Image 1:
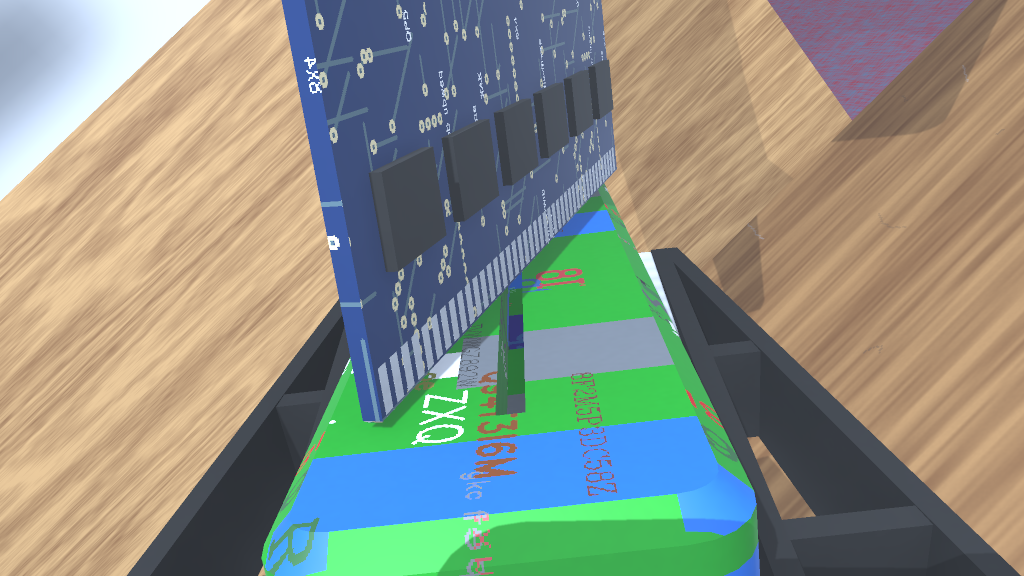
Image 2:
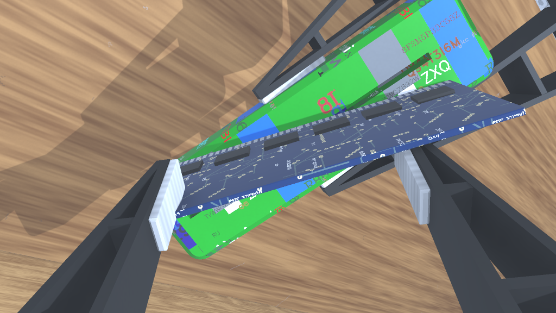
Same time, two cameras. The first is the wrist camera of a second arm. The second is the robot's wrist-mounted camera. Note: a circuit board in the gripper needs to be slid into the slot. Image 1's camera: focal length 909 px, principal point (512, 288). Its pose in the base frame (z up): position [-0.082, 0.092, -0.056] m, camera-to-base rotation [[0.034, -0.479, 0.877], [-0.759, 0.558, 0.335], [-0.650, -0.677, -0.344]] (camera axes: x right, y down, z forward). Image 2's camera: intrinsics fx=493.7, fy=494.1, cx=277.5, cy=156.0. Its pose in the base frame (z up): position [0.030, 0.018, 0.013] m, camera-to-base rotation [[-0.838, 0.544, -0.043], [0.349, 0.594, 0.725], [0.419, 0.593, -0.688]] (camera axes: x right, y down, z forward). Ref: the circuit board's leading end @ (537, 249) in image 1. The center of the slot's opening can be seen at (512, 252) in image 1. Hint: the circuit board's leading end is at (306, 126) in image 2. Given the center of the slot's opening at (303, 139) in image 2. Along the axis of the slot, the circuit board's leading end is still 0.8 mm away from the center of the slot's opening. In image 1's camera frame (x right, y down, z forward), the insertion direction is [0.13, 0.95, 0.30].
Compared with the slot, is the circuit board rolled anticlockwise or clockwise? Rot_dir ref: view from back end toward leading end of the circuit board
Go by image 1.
Clockwise

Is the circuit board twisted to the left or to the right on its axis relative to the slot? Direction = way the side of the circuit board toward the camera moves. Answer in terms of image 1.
Left

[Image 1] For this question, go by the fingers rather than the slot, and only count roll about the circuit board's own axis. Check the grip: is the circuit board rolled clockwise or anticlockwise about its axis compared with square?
Anticlockwise

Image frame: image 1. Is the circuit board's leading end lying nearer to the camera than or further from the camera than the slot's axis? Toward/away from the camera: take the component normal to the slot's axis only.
Nearer

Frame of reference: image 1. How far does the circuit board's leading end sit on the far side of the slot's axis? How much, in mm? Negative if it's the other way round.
-3.1
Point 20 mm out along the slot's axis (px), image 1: (489, 81)
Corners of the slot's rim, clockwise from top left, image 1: (506, 184), (519, 182), (525, 403), (495, 406)
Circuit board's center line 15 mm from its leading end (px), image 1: (521, 119)
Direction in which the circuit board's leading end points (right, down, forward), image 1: [0.13, 0.95, 0.30]
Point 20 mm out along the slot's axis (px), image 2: (307, 157)
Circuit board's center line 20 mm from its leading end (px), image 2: (311, 142)
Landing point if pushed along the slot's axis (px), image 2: (306, 125)
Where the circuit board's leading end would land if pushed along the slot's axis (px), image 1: (538, 256)
